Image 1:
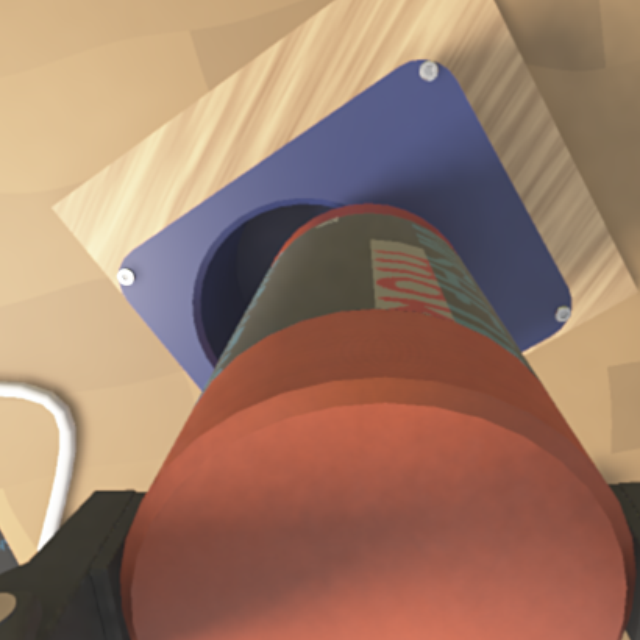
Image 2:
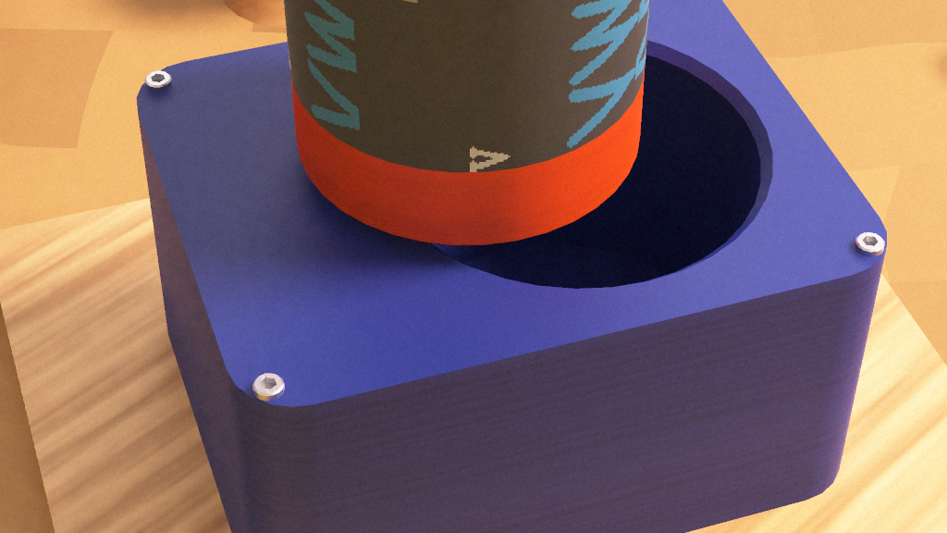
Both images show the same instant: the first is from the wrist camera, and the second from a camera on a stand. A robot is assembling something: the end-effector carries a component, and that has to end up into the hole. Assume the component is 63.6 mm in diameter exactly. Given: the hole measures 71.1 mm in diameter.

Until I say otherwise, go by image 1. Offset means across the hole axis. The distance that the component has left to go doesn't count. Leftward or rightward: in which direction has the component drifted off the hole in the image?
Rightward
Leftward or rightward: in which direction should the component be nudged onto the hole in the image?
Leftward
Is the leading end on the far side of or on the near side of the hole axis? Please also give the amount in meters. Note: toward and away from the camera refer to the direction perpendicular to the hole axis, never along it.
near side, 0.0078 m
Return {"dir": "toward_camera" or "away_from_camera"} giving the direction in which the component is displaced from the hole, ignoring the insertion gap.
{"dir": "toward_camera"}
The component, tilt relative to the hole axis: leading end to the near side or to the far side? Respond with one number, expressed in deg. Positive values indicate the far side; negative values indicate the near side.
+0.2
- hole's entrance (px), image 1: (309, 316)
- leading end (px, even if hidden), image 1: (367, 304)
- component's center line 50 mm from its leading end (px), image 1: (370, 370)
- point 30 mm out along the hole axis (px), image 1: (299, 352)
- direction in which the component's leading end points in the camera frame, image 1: [-0.02, -0.36, 0.93]
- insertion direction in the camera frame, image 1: [0.00, -0.36, 0.93]
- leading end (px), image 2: (468, 136)
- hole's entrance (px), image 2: (571, 148)
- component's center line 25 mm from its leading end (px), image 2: (467, 28)
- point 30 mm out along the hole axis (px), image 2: (579, 18)
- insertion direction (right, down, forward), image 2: [-0.01, 0.72, 0.69]
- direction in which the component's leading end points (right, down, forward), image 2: [0.01, 0.73, 0.69]
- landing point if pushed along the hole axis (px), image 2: (468, 148)
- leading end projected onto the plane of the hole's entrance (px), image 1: (367, 302)
